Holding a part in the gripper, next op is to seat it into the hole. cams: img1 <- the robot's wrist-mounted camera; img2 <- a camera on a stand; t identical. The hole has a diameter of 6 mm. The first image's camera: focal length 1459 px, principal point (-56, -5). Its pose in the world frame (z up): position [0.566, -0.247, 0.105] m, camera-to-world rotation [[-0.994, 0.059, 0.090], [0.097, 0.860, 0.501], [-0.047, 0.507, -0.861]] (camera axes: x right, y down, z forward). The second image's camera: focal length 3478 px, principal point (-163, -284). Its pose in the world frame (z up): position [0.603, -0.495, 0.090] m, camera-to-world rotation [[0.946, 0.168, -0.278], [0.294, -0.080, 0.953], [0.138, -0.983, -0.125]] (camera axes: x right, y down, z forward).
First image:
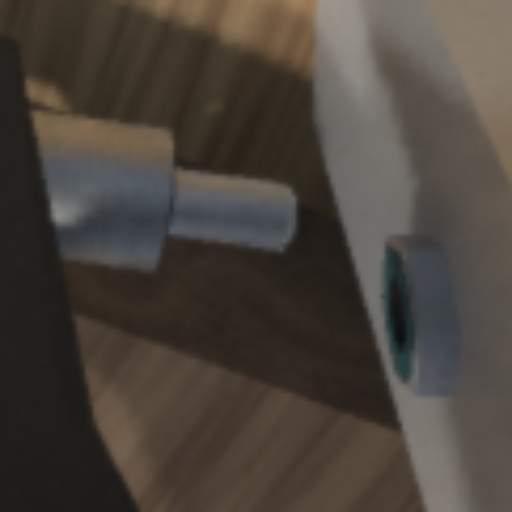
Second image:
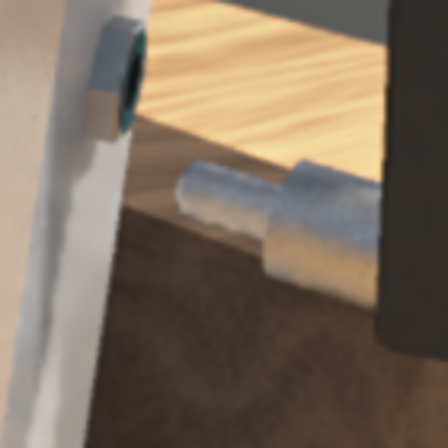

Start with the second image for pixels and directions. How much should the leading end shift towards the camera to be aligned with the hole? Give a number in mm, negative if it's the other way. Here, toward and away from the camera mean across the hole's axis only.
-1.4

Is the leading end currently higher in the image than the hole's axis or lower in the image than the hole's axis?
lower

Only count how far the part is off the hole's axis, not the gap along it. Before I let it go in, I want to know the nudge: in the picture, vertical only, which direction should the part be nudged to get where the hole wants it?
Up

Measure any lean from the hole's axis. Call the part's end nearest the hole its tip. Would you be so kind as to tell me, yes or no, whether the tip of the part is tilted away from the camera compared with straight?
Yes
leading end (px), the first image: (290, 218)
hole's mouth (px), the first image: (397, 314)
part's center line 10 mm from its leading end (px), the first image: (171, 201)
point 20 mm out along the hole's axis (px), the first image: (144, 324)
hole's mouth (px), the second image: (132, 82)
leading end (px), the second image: (184, 185)
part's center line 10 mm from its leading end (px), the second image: (279, 215)
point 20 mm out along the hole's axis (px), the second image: (333, 123)
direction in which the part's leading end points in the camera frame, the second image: [-0.86, -0.22, 0.45]
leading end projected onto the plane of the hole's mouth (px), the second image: (113, 170)
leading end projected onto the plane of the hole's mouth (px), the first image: (378, 214)
